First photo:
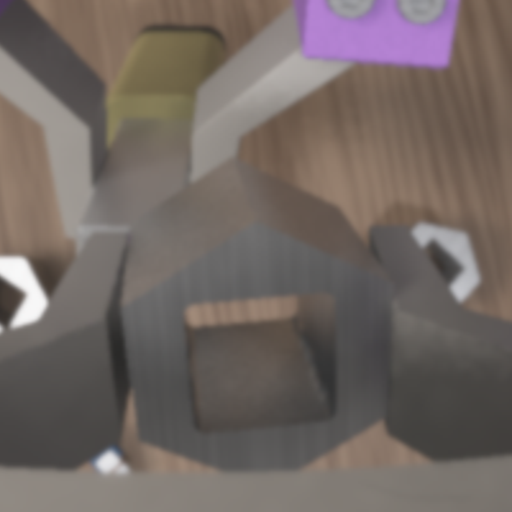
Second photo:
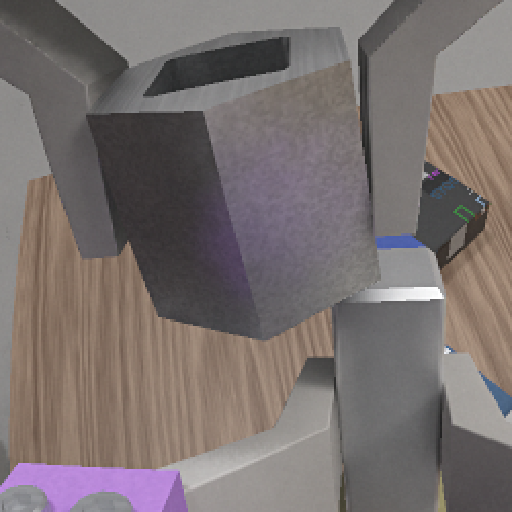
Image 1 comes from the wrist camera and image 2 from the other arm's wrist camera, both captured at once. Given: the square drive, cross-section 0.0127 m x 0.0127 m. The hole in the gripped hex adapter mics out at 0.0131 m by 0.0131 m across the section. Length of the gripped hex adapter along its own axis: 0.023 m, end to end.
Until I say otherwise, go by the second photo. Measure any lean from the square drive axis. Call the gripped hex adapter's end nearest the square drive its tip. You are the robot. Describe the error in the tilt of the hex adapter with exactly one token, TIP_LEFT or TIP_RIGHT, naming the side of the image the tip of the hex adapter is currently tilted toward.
TIP_RIGHT

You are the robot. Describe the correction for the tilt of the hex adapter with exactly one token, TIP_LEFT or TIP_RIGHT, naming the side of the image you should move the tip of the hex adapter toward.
TIP_LEFT

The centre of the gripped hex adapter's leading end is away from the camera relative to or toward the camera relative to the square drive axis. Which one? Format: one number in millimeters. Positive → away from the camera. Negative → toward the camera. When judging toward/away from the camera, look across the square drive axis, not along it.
-2.0

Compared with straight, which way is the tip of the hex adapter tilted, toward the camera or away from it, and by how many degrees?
Away from the camera, 8°

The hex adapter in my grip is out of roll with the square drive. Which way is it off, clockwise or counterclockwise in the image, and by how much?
Counterclockwise, by 4°.

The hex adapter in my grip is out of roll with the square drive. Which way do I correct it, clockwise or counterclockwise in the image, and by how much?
Clockwise, by 4°.

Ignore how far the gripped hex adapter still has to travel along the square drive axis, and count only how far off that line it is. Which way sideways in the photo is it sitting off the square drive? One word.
left

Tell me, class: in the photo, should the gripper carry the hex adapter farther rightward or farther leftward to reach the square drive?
It should carry it farther rightward.
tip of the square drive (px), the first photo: x=129, y=277
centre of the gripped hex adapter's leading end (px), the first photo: x=238, y=270
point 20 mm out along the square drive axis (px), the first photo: x=104, y=381
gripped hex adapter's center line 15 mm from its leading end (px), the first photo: x=253, y=327
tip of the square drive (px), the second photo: x=385, y=267
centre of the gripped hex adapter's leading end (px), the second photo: x=268, y=264
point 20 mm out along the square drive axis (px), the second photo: x=380, y=93
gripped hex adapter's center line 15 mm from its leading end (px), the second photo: x=238, y=139
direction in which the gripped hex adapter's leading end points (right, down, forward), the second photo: [0.11, 0.78, 0.61]
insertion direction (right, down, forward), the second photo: [0.03, 0.88, 0.48]
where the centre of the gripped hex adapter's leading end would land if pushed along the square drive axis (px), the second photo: x=270, y=282
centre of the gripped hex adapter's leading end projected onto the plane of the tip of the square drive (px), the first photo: x=238, y=260

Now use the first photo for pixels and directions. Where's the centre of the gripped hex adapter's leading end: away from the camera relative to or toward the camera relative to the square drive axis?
toward
